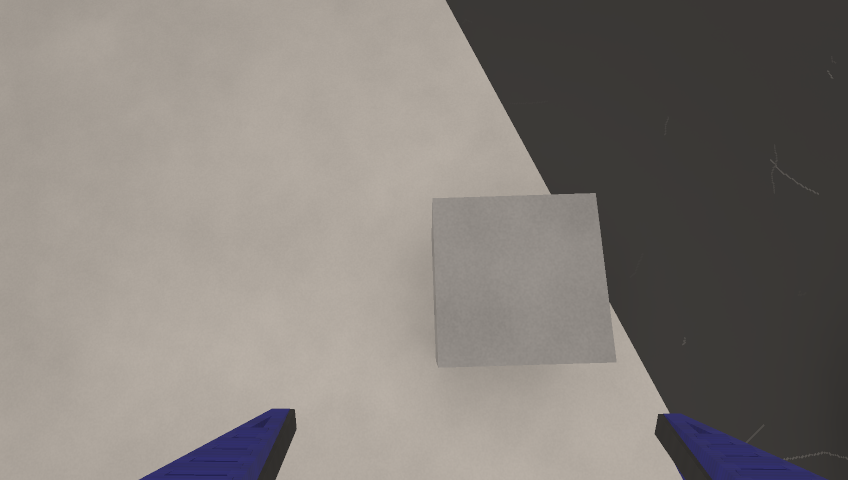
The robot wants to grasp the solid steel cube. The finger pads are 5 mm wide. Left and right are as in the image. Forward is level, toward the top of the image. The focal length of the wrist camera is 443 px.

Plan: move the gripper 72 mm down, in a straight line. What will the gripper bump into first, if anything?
The table

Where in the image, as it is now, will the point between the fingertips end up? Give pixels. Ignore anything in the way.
(455, 388)
